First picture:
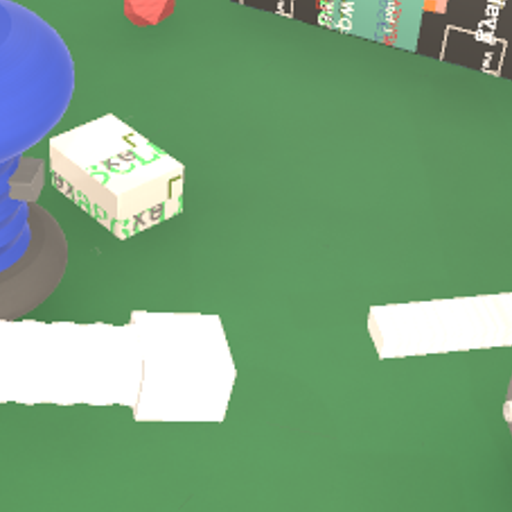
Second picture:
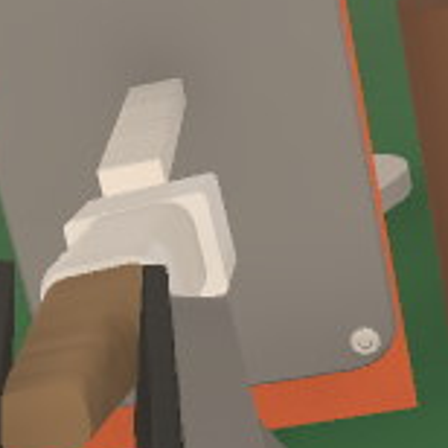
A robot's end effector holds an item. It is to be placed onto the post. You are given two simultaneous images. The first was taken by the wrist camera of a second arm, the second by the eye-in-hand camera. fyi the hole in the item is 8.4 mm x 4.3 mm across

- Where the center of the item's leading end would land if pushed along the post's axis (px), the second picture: (177, 159)
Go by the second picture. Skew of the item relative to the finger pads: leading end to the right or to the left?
Right
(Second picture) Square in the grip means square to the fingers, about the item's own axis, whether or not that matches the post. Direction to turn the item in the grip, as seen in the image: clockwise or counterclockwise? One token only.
clockwise
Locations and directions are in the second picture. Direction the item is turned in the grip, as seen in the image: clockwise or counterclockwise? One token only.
counterclockwise
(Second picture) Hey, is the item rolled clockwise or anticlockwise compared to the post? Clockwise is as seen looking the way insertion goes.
Anticlockwise
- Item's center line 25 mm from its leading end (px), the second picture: (128, 284)
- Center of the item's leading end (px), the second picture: (161, 232)
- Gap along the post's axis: 26.2 mm
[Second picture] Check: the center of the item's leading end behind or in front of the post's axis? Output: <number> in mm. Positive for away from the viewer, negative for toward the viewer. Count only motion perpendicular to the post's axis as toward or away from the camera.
-4.1
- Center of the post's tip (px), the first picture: (375, 332)
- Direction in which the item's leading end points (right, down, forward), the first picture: [0.98, 0.00, 0.22]
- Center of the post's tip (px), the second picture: (131, 180)
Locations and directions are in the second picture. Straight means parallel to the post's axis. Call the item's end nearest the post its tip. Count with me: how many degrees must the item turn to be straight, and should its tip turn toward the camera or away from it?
9 degrees, toward the camera.
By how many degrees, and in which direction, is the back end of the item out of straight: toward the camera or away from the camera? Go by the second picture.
9°, toward the camera
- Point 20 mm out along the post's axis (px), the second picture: (114, 236)
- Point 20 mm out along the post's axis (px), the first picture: (251, 345)
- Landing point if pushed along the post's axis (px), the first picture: (387, 350)
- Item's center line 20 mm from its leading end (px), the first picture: (91, 364)
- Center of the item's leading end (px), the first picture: (220, 368)
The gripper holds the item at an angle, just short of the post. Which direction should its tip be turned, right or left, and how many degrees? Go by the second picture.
Left, 5 degrees
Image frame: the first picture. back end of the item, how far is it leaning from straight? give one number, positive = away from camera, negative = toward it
-6°
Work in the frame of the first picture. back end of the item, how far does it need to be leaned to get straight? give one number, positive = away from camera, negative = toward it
+6°
